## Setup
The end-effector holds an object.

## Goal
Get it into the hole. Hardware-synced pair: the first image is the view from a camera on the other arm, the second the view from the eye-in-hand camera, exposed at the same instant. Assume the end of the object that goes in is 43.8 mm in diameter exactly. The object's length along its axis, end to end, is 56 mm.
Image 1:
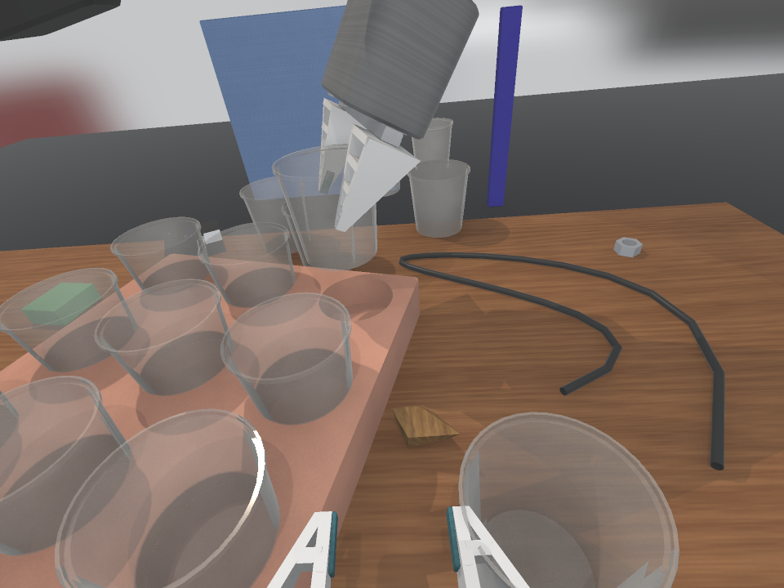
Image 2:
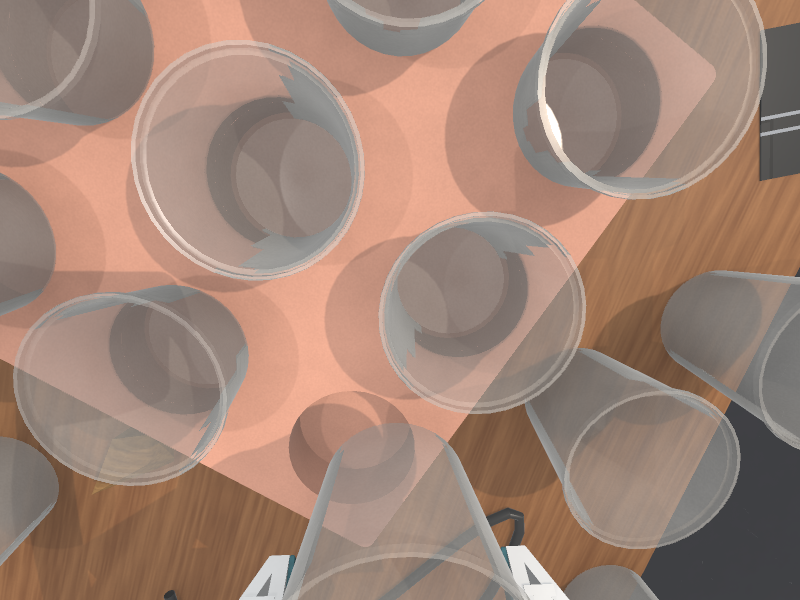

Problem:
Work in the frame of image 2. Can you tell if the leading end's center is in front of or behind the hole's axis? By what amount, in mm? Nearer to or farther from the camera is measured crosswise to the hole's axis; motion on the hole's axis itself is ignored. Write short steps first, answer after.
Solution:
Image 2: leading end at [395, 486], hole at [352, 449]
Image 1: leading end at [341, 251], hole at [355, 297]
Let g be the gap along the axis, d the offset away from image 2's camera, and s the offset to the right in image 2
s ≈ 15.0 mm
In image 2 it looks 9.8 mm out along the axis: 0.52 g + 0.85 d - 0.07 s = 9.8
In image 1 it looks 29.0 mm out along the axis: 0.81 g + 0.04 d + 0.58 s = 29.0
Solving: g = 25.2 mm, d = -2.6 mm
Answer: 2.6 mm in front

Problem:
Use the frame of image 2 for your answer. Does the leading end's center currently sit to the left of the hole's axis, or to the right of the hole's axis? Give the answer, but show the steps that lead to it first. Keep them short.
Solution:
Leading end at [395, 486], hole at [352, 449]
Gap along the axis ≈ 25.2 mm
Pushed straight in, it lands at [393, 443]
Its miss has a component of 40.7 px to the right
Scale that way ≈ 2.72 px/mm
Offset = 40.7 / 2.72 = 15.0 mm
Answer: right
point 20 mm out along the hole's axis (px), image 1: [351, 270]
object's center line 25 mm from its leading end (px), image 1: [335, 214]
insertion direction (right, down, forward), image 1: [0.08, 0.80, 0.59]
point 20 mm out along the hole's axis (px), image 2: [348, 483]
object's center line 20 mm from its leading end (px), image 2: [397, 534]
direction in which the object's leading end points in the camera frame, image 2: [-0.04, -0.22, 0.97]
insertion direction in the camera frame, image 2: [-0.04, -0.22, 0.97]
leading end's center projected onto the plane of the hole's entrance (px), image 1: [348, 285]
